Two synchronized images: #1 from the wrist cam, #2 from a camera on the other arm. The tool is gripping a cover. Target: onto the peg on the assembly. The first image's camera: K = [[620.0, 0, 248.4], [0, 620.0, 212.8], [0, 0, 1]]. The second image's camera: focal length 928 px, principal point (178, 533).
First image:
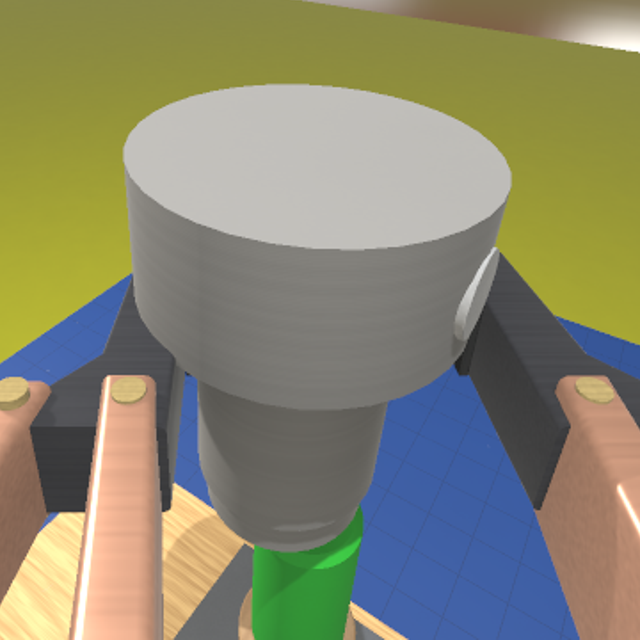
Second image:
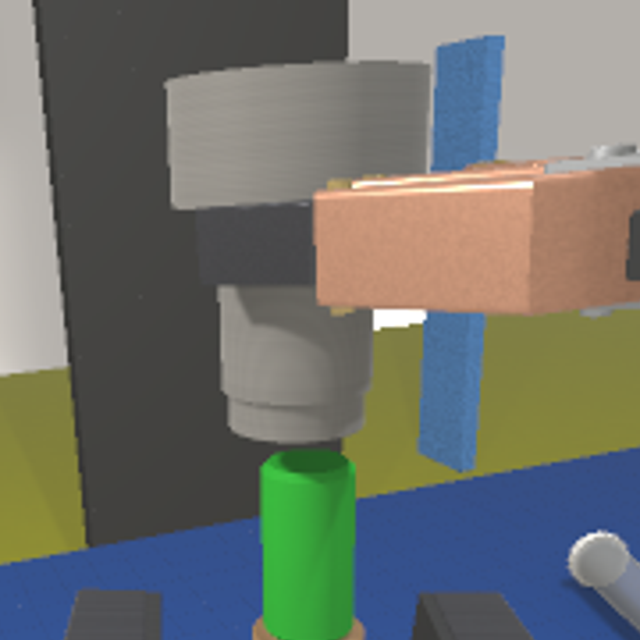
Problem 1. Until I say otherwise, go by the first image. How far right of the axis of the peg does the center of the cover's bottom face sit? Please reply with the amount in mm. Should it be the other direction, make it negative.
-6.5

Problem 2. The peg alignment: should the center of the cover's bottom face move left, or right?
Right

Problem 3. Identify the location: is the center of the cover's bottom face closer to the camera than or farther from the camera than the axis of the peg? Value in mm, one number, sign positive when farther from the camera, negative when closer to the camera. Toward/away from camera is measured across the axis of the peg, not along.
-1.3

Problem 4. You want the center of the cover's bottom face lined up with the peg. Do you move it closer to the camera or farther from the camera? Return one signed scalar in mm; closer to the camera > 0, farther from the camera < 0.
-1.3
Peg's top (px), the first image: (310, 509)
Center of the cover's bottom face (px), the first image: (283, 478)
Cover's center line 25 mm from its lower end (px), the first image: (290, 397)
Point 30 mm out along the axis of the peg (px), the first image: (320, 419)
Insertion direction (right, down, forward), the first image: [-0.02, 0.86, 0.51]
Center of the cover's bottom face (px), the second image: (296, 424)
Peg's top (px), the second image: (308, 460)
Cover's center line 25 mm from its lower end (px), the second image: (296, 324)
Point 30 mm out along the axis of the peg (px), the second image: (307, 347)
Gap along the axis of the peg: 11.6 mm
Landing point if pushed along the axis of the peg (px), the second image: (296, 468)
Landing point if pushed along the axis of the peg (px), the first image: (281, 510)

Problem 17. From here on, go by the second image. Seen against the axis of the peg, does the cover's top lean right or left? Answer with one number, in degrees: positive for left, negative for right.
0
